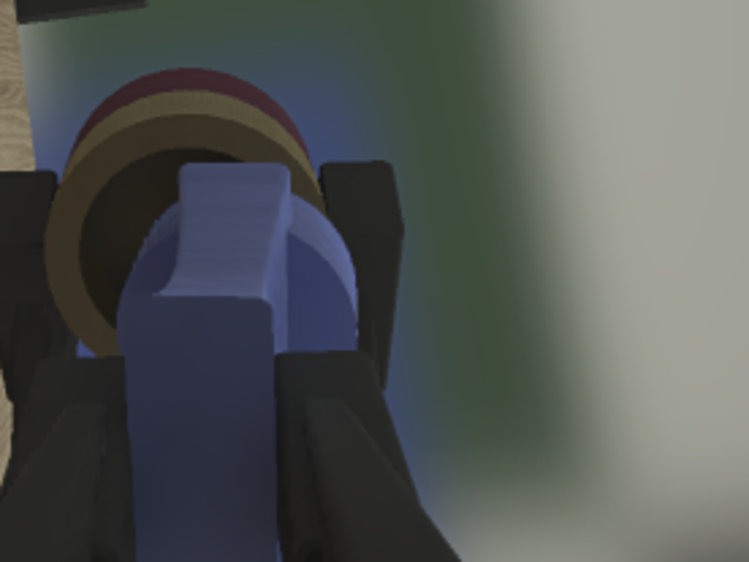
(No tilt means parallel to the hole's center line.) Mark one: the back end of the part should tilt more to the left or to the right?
right
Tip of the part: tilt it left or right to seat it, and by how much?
Left by 6.4°
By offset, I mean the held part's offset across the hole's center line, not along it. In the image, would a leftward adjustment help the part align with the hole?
Yes
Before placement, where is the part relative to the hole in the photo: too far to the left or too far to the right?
It's too far to the right.
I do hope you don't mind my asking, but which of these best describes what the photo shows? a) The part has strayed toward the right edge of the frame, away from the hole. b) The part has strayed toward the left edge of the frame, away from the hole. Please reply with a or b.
a
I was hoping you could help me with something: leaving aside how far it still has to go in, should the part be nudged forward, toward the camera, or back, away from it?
forward
